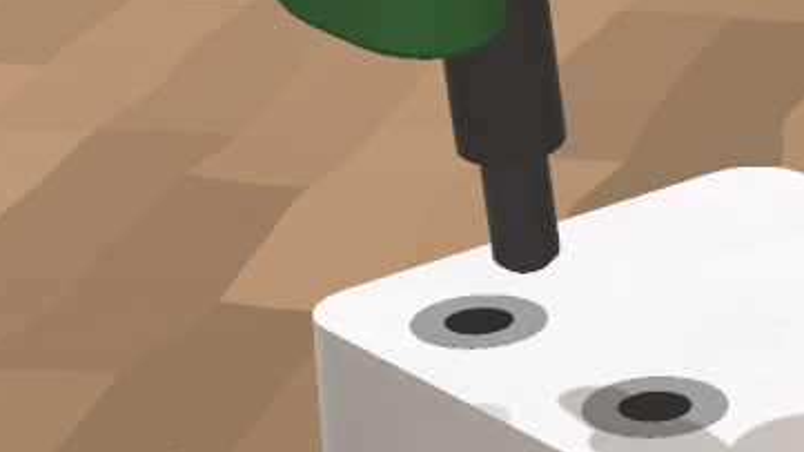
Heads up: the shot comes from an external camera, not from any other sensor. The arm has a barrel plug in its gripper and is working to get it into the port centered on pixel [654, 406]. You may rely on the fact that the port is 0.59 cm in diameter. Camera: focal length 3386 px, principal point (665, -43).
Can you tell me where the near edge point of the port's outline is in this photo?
(656, 422)
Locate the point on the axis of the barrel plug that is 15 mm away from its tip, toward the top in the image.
(504, 95)
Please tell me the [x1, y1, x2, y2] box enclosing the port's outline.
[617, 391, 692, 422]
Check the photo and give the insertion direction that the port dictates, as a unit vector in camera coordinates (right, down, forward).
[0.04, 0.96, 0.29]
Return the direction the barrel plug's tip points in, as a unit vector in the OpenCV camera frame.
[0.10, 0.91, 0.41]
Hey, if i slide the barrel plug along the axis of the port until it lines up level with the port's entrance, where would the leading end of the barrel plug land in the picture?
(534, 368)
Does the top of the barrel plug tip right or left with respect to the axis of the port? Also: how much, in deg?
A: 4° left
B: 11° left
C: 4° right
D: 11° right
A
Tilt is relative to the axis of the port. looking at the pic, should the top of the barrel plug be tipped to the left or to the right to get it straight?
right
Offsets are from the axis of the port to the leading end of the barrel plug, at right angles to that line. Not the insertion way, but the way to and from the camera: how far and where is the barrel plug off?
9 mm too far from the camera
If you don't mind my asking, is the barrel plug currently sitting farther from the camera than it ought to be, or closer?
farther
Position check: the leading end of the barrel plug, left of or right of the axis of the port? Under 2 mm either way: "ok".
left
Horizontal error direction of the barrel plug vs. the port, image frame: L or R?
L
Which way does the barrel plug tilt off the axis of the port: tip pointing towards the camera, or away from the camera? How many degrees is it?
away, 7°
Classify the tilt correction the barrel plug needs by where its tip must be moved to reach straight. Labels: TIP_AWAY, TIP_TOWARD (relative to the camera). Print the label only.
TIP_TOWARD
